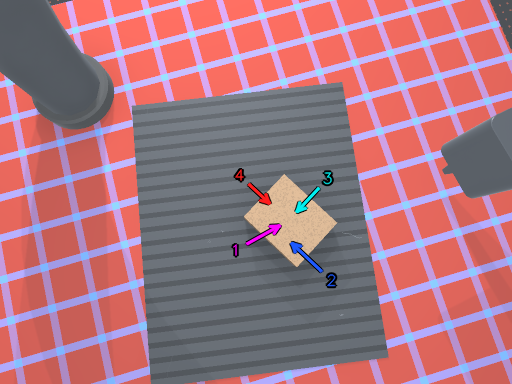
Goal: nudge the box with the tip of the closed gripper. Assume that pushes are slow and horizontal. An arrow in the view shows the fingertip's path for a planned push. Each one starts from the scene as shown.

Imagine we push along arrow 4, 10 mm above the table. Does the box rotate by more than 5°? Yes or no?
No

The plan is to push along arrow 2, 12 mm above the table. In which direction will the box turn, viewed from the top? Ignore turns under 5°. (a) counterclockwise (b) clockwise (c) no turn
b
